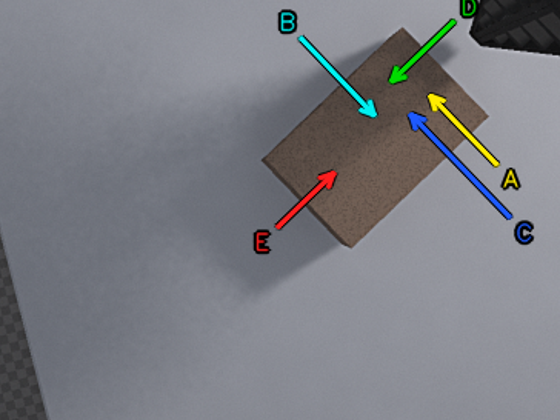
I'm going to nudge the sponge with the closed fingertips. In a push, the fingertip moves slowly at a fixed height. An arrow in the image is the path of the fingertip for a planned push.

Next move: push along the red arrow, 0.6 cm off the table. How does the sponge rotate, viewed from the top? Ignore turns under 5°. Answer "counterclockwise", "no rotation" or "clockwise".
no rotation
